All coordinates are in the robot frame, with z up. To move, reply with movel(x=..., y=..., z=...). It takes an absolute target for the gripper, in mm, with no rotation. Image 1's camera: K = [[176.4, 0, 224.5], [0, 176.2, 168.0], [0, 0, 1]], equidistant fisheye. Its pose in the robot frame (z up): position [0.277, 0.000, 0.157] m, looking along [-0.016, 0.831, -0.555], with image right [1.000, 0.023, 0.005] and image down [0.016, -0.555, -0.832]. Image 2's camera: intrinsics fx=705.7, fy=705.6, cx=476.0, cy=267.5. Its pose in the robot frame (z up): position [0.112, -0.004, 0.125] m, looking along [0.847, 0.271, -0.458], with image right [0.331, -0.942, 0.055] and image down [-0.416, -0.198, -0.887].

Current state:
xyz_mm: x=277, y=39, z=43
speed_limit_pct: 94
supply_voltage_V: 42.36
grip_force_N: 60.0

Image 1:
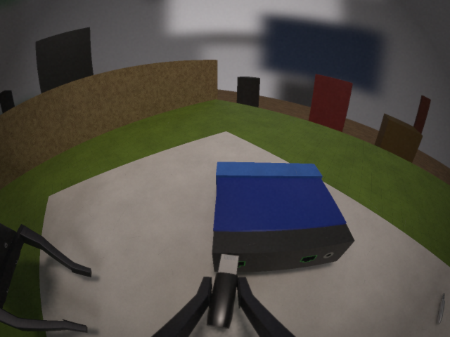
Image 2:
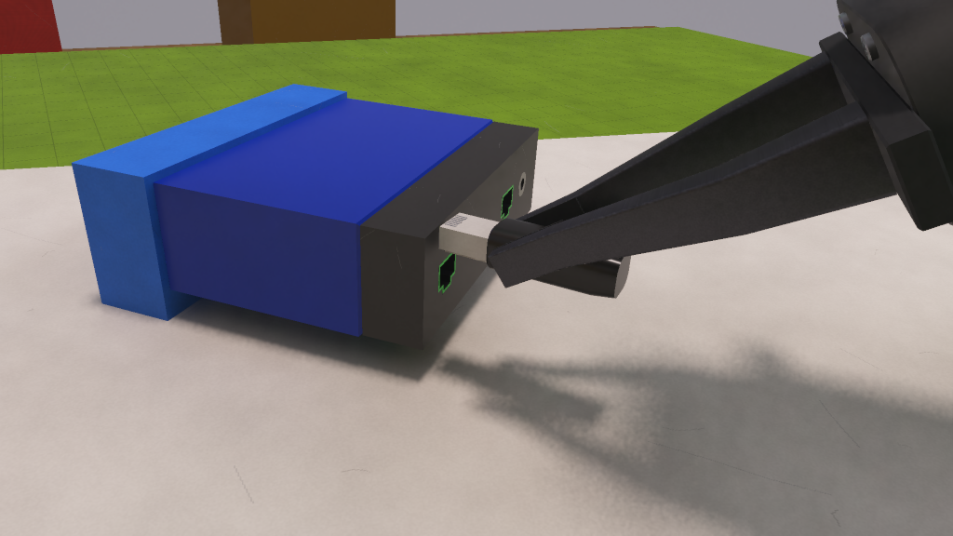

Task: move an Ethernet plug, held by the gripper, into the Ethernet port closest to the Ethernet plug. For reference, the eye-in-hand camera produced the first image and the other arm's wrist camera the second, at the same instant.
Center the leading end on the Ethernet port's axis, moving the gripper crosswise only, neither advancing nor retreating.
movel(x=282, y=39, z=28)
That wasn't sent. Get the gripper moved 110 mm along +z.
movel(x=277, y=39, z=153)
